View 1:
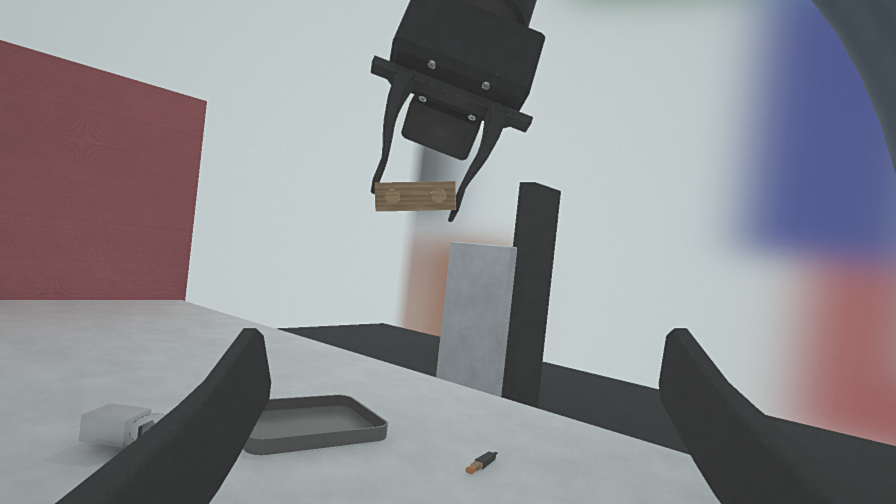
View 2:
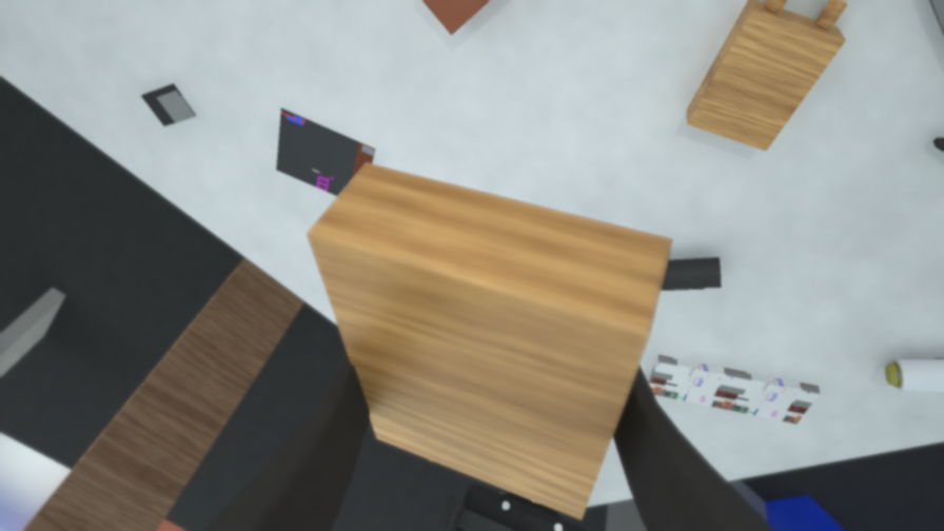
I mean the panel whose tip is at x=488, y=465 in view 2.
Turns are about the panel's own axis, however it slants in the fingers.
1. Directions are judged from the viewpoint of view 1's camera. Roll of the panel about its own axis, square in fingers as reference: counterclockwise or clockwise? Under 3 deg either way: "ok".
Counterclockwise
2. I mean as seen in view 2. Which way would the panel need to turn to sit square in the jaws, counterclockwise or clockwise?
Counterclockwise
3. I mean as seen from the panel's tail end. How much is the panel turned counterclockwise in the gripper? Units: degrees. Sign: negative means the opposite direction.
-21
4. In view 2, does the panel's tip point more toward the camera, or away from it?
Away
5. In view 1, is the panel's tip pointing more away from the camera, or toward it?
Toward
